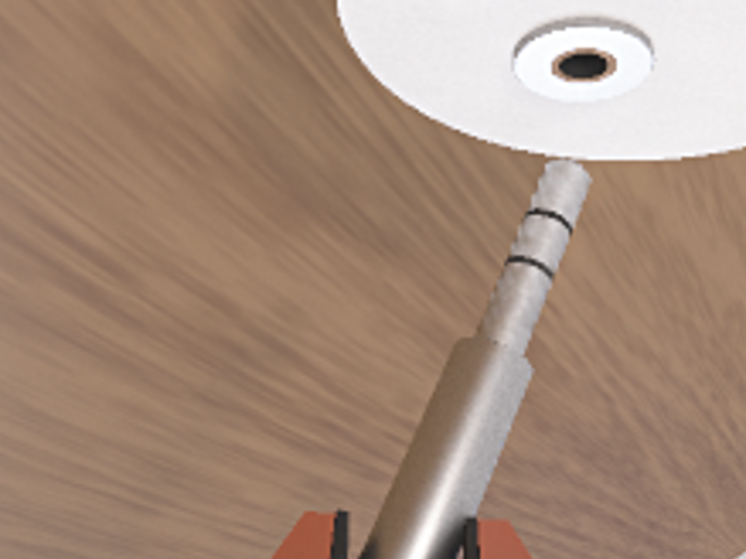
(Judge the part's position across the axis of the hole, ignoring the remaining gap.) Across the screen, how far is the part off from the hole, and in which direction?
2.4 mm to the left
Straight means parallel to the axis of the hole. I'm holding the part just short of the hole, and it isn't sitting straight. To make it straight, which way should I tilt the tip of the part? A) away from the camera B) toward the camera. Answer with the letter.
B
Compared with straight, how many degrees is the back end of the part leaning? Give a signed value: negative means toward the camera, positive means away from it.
-7°
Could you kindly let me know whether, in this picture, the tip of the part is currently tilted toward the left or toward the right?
The tip is tilted toward the right.
